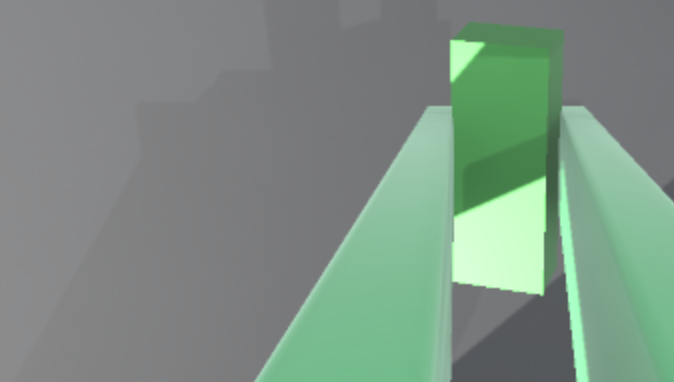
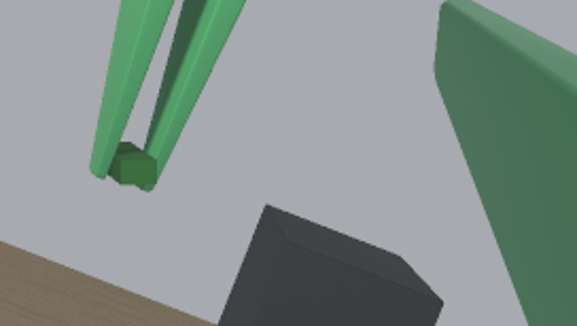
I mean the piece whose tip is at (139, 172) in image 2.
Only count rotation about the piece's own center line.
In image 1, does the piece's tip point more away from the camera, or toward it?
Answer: Away
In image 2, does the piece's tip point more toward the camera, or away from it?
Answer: Toward
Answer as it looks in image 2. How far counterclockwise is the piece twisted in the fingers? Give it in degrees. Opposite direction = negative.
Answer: 17
